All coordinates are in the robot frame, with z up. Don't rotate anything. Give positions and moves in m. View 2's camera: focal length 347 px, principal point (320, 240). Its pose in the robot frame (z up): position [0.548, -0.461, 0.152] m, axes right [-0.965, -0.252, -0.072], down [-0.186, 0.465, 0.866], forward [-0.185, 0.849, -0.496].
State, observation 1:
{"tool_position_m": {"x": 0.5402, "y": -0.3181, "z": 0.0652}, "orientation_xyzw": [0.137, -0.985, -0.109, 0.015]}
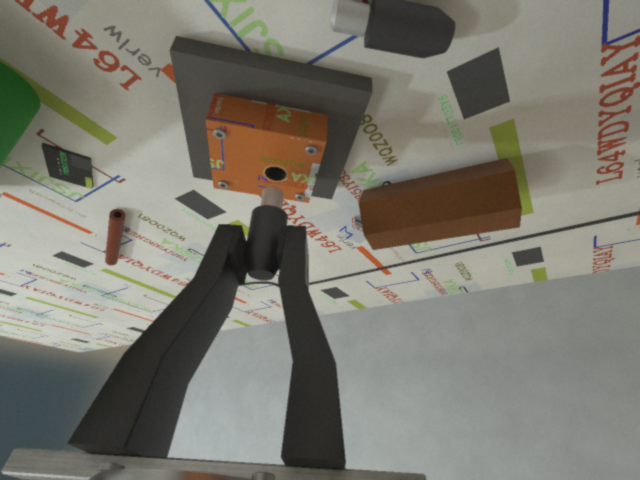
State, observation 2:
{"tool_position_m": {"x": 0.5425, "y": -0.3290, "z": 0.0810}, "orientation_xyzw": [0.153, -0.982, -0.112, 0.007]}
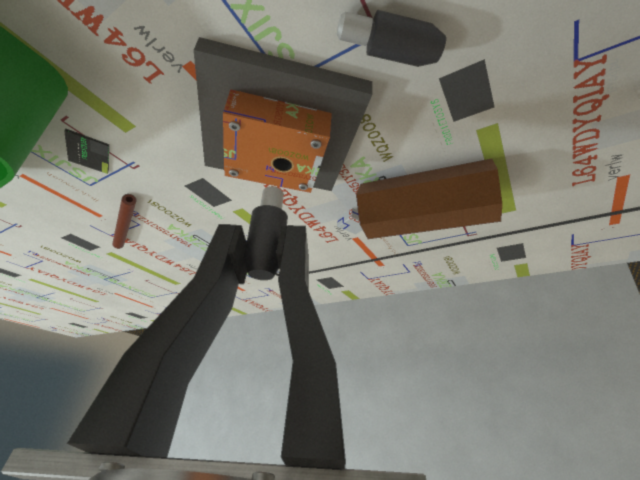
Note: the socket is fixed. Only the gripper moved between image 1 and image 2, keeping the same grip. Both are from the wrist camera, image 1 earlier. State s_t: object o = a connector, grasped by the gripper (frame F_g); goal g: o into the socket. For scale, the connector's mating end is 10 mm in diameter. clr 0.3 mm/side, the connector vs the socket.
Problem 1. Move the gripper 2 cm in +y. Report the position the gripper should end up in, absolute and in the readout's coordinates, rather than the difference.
{"x": 0.5425, "y": -0.3090, "z": 0.0810}
